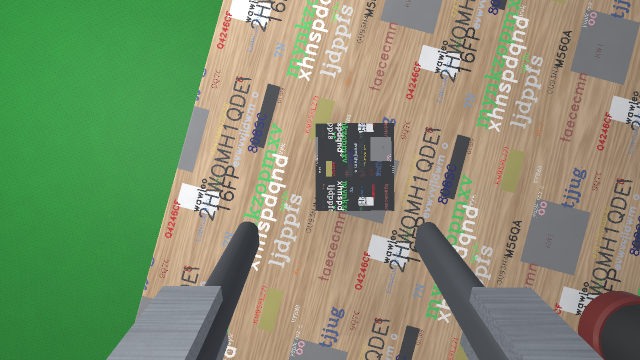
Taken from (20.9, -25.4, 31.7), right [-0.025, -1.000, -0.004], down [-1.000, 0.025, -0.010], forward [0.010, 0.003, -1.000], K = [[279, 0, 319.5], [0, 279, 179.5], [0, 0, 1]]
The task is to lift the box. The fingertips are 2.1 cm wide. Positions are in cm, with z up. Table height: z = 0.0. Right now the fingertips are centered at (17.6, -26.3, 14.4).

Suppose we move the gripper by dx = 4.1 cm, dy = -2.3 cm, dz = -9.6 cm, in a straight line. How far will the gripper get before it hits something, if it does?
All the way

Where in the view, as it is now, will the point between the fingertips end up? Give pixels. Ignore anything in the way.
(354, 174)

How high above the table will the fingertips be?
4.8 cm

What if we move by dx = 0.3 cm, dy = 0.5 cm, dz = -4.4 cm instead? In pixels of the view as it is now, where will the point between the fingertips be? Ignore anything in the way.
(327, 222)

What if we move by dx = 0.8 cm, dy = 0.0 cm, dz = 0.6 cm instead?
(337, 224)
